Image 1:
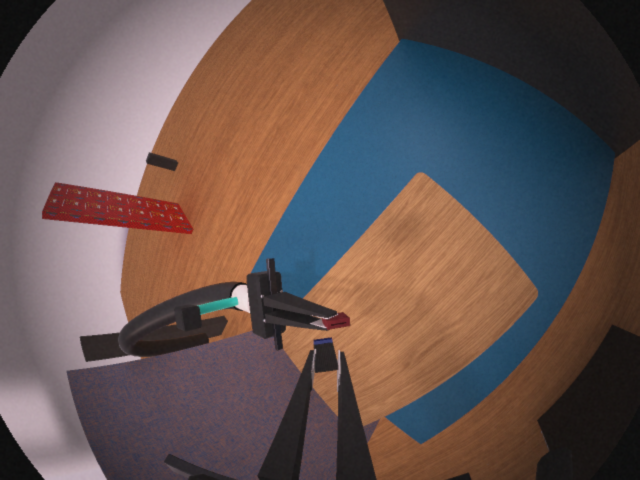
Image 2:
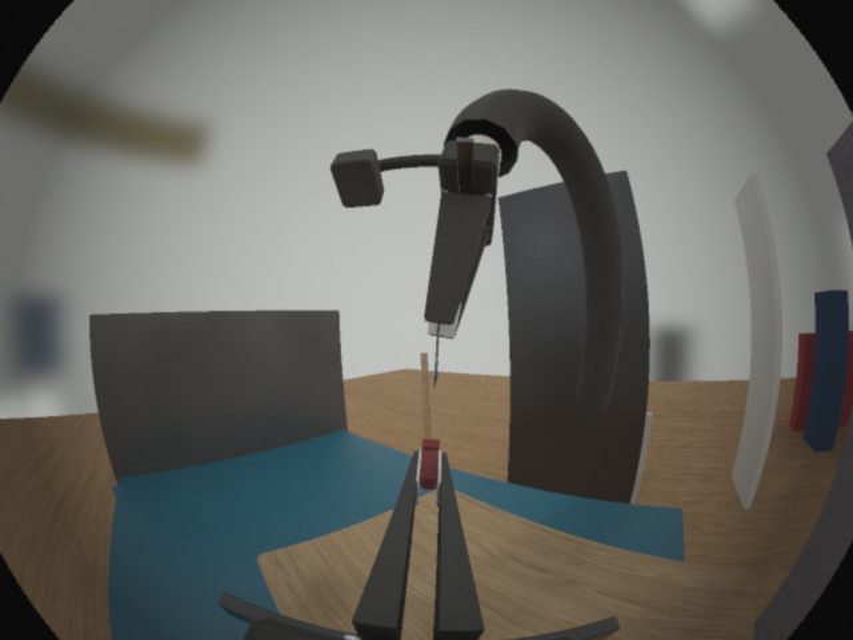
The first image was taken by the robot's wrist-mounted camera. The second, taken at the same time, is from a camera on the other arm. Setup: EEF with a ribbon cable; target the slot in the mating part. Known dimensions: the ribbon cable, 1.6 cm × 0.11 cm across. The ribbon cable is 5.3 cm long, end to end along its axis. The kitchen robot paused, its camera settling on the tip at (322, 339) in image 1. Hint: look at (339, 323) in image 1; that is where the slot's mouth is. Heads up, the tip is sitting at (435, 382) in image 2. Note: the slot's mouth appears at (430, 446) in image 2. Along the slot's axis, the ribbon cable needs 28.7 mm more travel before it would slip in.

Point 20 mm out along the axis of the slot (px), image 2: (432, 415)
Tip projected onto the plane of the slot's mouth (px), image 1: (315, 327)
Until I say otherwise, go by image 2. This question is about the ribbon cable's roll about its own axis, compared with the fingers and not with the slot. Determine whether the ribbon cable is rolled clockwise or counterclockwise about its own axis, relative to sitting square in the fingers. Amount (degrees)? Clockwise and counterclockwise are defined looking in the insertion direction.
9.5° counterclockwise
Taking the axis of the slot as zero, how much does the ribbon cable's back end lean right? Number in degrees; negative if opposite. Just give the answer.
0.5
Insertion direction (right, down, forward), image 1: [-0.22, 0.01, 0.97]
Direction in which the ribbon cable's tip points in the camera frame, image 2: [-0.07, 0.86, -0.51]
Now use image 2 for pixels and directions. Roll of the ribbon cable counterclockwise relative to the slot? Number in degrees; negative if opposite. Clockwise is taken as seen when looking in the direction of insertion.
3.8
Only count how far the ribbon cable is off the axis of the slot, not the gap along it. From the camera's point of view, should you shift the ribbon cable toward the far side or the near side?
The far side
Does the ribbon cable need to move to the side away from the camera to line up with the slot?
Yes
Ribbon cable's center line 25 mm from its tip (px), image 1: (324, 352)
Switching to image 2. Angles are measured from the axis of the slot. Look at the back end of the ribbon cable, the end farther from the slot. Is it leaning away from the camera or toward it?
Toward it
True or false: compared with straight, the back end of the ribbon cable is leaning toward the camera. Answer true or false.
true
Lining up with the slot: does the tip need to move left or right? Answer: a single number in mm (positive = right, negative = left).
-0.5
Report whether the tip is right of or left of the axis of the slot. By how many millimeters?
0.5 mm right
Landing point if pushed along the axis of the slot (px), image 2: (432, 430)
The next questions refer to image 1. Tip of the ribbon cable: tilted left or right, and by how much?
Right by 10.8°
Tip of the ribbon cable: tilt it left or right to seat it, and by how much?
Left by 10.8°
